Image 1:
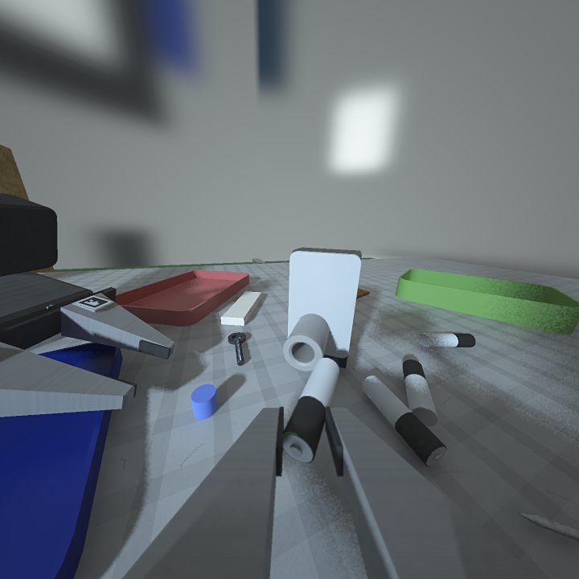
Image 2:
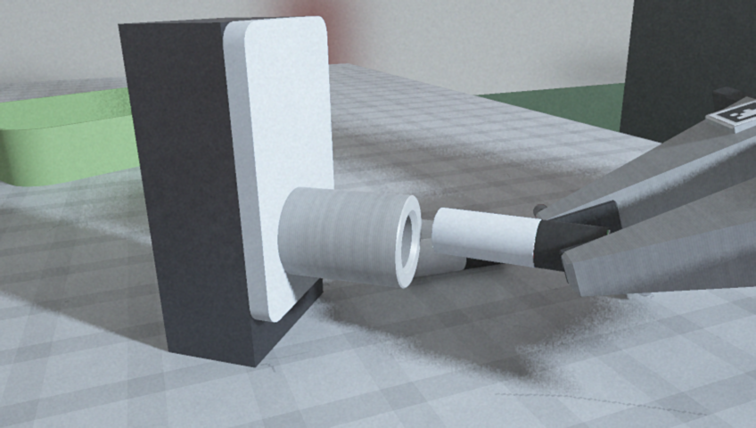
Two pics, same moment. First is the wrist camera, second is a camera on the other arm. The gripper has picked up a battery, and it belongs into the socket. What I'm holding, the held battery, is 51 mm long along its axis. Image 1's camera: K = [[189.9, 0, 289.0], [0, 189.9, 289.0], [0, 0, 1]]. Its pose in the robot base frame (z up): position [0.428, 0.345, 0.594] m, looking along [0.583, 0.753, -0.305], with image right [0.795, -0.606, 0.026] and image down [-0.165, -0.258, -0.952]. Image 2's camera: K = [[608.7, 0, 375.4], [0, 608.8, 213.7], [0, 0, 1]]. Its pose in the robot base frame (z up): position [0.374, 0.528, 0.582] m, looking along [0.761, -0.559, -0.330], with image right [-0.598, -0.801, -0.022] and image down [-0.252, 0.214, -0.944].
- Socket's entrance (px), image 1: (302, 354)
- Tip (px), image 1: (327, 367)
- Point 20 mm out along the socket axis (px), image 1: (293, 375)
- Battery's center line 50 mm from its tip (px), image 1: (296, 448)
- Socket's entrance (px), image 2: (410, 241)
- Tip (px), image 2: (438, 230)
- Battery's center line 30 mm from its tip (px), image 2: (535, 243)
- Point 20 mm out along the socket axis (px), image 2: (479, 248)
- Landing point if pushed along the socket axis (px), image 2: (424, 228)
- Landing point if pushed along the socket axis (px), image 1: (328, 363)
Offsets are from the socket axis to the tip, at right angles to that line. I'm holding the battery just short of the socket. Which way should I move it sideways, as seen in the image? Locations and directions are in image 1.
Left.
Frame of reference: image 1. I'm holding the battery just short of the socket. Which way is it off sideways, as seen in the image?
Right.
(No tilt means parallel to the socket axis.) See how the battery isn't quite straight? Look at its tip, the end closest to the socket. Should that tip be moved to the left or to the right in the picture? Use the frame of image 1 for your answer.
Left
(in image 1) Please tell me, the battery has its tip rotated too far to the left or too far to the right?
Too far to the right.
